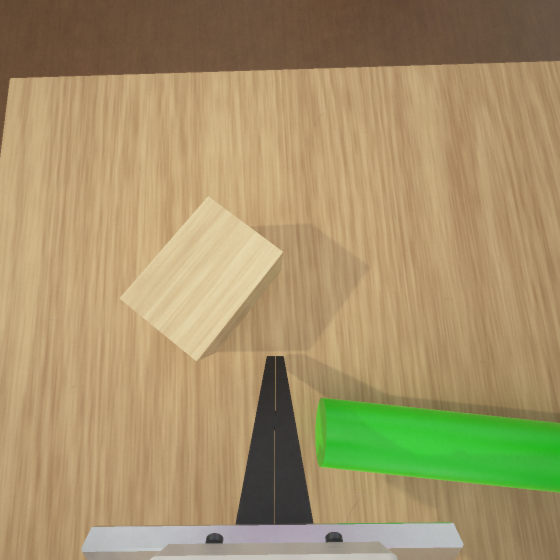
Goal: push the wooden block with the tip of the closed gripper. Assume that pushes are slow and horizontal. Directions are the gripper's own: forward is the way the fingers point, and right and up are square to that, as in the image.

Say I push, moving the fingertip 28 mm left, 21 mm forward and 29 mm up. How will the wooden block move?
It slides along with almost no turn.
